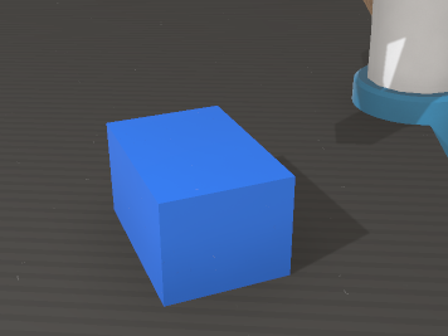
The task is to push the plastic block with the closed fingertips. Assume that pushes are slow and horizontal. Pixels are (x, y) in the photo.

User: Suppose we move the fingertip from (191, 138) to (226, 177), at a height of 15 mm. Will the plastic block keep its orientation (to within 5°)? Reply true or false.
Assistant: false
